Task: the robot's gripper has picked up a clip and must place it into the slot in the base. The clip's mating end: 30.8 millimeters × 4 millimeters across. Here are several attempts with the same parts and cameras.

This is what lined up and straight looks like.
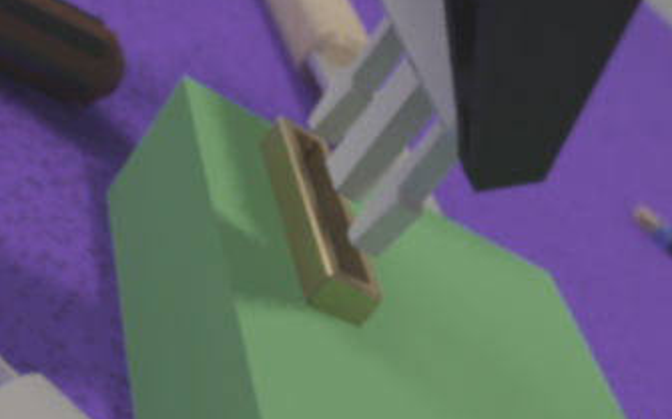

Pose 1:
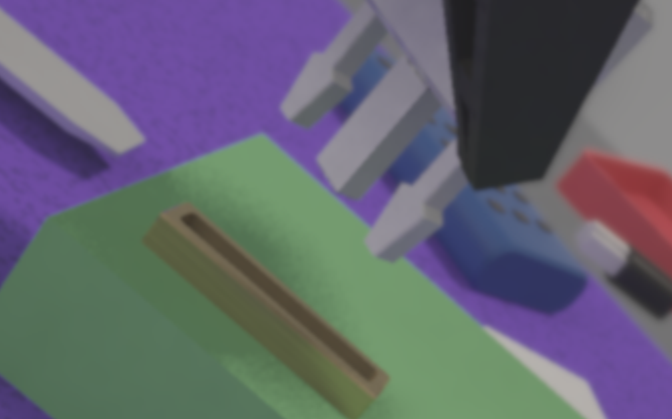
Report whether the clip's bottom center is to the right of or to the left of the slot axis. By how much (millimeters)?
left, 3.5 mm
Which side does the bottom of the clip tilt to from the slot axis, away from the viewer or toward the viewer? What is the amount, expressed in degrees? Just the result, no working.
0°
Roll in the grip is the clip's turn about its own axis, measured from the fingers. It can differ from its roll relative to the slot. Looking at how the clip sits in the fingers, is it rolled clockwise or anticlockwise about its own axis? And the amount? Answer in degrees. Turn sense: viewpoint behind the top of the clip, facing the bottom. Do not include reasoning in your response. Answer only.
anticlockwise, 17°
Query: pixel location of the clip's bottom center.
(335, 182)
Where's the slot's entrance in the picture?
(281, 297)
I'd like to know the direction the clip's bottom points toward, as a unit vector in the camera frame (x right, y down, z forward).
[-0.66, 0.64, 0.40]

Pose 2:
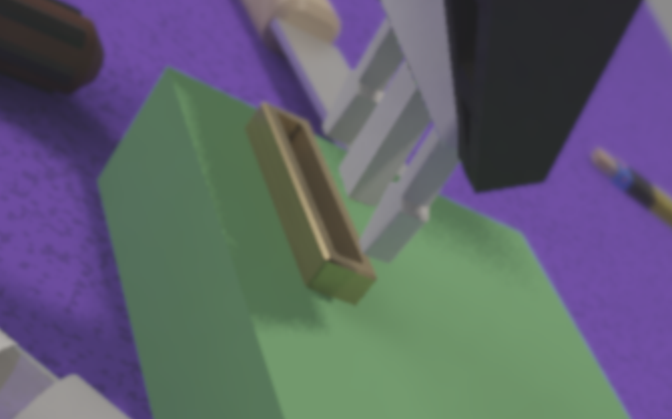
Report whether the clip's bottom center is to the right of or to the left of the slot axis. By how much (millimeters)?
right, 4.2 mm
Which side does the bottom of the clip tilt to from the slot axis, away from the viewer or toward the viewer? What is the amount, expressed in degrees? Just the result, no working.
away, 5°
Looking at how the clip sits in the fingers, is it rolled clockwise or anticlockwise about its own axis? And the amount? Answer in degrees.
0°
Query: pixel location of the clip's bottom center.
(355, 190)
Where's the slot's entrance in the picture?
(318, 184)
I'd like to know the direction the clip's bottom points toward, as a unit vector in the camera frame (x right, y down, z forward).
[-0.53, 0.65, 0.54]

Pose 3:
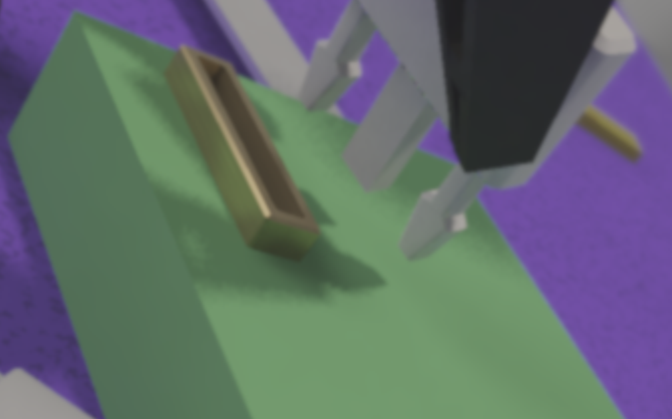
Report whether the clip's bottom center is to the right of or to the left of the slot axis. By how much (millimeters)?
right, 14.5 mm
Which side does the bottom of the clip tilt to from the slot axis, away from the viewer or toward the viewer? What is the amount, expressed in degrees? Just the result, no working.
away, 18°
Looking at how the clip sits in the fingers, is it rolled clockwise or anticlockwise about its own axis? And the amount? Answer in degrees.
anticlockwise, 28°
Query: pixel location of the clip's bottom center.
(363, 174)
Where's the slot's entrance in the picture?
(249, 133)
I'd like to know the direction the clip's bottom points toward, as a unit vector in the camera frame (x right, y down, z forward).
[-0.49, 0.49, 0.72]

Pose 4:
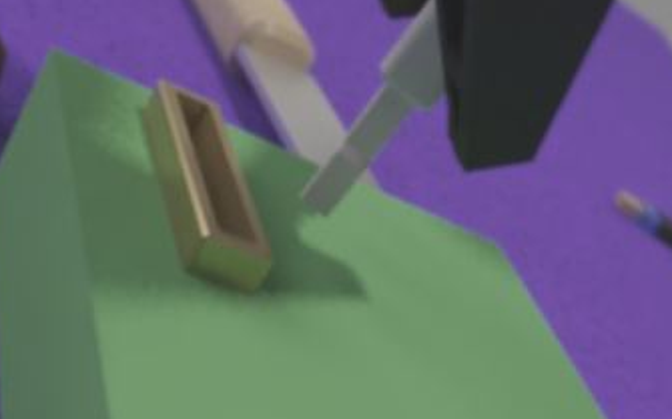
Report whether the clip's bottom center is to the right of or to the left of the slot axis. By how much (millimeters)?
right, 12.9 mm
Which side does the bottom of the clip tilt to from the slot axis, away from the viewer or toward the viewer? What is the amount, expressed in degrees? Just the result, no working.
away, 2°
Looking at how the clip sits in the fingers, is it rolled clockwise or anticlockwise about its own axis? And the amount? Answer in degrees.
clockwise, 28°
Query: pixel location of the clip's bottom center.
(337, 173)
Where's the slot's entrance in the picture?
(213, 161)
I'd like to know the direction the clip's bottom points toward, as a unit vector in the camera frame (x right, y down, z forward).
[-0.62, 0.65, 0.45]

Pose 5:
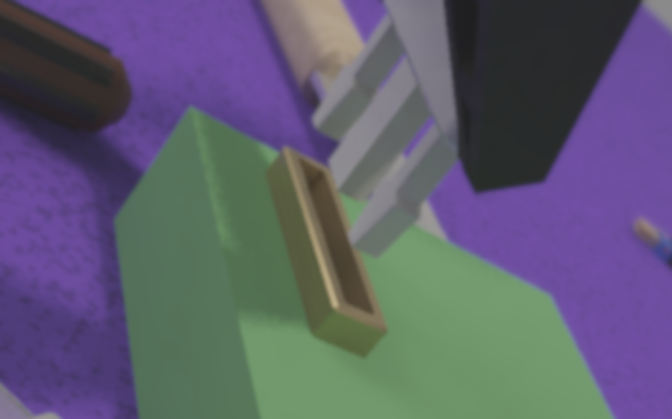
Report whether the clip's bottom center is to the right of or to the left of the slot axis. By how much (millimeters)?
left, 2.7 mm
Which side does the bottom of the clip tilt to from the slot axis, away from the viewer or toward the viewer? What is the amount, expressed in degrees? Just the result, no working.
away, 3°
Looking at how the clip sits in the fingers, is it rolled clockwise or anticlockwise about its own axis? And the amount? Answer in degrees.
0°
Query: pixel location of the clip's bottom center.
(344, 184)
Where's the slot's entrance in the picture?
(334, 231)
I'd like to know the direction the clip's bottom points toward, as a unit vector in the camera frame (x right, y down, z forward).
[-0.60, 0.63, 0.49]
